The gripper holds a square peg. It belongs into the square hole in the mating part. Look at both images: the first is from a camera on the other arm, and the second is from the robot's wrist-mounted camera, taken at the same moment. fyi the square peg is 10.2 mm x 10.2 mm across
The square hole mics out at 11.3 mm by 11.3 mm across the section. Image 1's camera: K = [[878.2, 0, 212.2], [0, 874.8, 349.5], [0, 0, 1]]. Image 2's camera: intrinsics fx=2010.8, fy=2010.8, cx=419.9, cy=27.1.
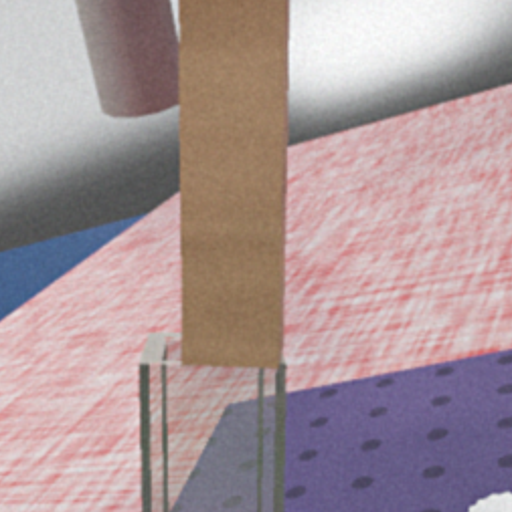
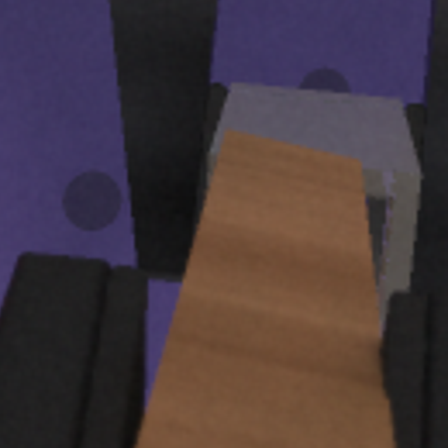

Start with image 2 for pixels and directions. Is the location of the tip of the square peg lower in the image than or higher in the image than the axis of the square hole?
higher
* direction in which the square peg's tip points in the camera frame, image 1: [0.00, 0.97, 0.24]
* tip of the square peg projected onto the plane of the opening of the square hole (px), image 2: (277, 210)
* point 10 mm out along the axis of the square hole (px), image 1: (212, 261)
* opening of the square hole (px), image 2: (305, 267)
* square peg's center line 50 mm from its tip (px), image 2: (257, 413)
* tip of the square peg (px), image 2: (277, 210)
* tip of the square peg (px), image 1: (234, 355)
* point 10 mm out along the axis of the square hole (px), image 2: (304, 300)
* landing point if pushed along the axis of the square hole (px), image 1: (234, 356)
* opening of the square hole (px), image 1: (212, 347)
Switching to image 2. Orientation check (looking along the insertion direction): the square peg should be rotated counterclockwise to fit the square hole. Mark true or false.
True
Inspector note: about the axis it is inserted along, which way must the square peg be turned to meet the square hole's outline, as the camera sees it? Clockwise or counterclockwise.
counterclockwise
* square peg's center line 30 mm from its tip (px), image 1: (236, 72)
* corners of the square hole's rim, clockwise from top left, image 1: (166, 337), (258, 337), (264, 359), (161, 359)
